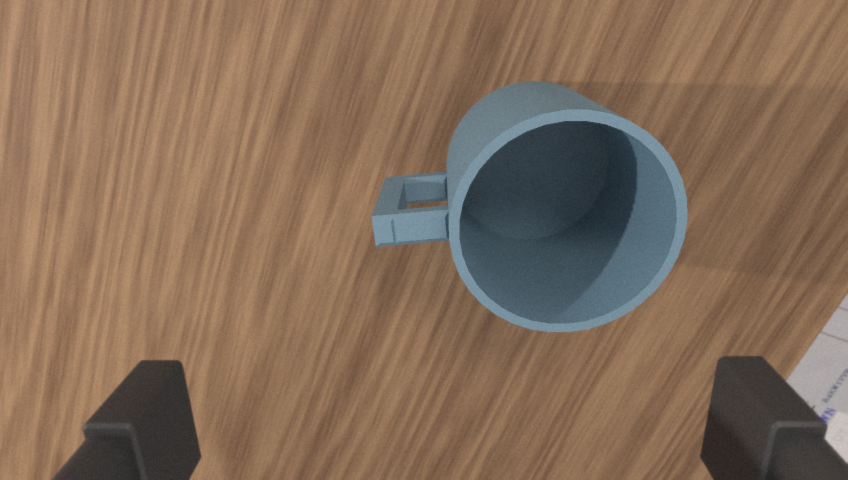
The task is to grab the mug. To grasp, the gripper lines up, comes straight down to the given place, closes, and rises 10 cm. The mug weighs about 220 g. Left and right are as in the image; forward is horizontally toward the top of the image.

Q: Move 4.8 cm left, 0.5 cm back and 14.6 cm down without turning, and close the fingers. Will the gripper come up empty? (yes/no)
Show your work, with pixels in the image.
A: Open fingertips: (222, 192) and (430, 188)
Their height above the table: 4.8 cm
Way in: a finger hits the mug at (449, 238).
Answer: yes
